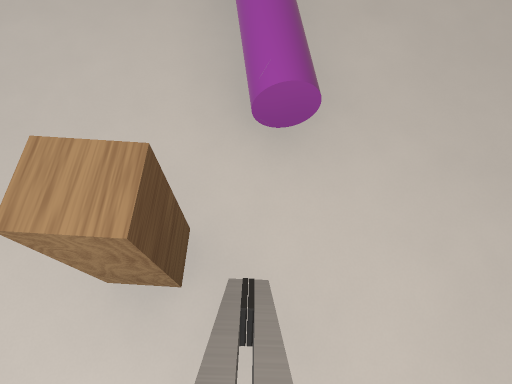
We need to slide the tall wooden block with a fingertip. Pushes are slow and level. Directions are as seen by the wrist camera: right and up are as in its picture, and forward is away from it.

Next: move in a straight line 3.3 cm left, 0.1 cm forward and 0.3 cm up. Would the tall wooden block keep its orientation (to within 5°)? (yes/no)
no
